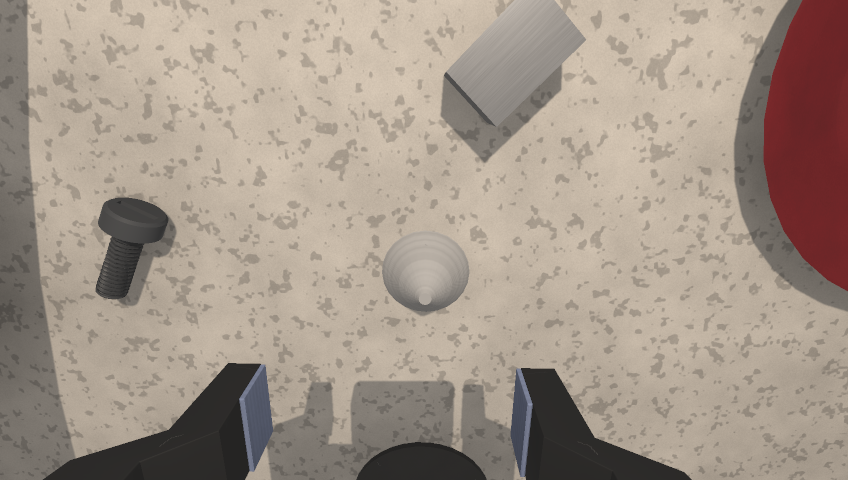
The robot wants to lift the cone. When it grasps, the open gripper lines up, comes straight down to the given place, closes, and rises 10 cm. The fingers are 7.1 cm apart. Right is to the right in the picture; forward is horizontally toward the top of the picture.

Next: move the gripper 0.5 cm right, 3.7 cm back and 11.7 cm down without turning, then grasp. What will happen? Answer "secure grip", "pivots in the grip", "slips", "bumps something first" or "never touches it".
slips

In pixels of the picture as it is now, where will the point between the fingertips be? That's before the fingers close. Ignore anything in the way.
(418, 320)

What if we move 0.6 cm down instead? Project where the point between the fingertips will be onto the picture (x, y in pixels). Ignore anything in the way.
(392, 387)

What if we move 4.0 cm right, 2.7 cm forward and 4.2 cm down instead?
(507, 263)

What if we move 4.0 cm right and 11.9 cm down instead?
(481, 258)

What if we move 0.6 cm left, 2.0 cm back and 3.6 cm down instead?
(384, 381)
